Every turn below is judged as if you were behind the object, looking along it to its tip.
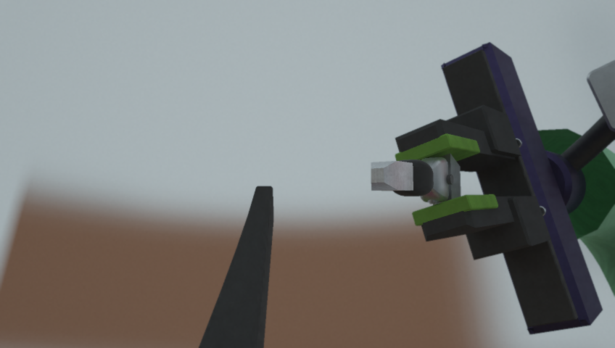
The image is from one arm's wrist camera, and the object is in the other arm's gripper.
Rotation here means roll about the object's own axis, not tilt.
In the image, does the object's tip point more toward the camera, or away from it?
Toward
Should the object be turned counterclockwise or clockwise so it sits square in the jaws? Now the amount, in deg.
Clockwise, 16°
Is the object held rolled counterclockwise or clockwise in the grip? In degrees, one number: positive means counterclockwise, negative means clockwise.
16
